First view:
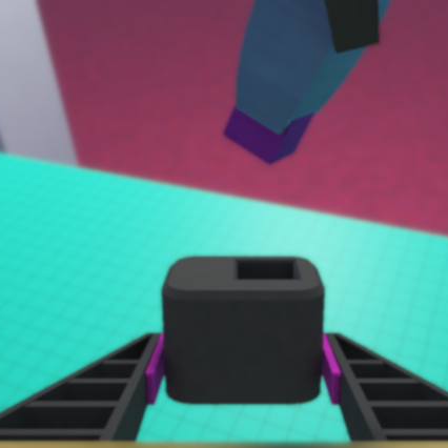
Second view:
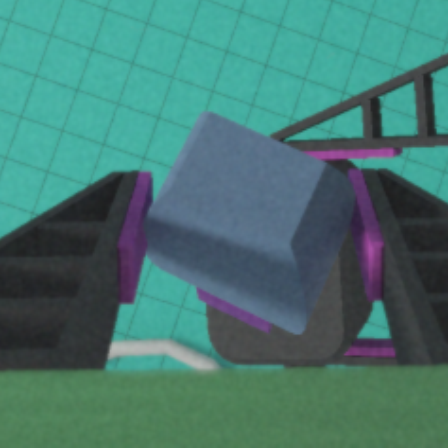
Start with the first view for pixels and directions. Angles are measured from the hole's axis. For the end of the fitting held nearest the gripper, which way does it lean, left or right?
right

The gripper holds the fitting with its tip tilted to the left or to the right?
The tip is tilted to the left.

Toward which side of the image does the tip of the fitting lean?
Left

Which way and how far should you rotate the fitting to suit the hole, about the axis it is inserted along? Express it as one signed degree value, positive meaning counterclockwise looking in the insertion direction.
+25.8°

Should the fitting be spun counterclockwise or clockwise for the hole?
Counterclockwise

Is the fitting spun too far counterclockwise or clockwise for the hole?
Clockwise

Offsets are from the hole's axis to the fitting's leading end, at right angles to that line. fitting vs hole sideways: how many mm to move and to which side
1.7 mm, right

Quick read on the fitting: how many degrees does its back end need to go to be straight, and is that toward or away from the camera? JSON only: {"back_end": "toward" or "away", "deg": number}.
{"back_end": "away", "deg": 15.7}

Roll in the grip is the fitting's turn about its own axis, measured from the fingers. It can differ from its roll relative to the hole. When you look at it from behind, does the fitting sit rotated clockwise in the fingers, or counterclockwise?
clockwise

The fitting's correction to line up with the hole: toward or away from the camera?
Away
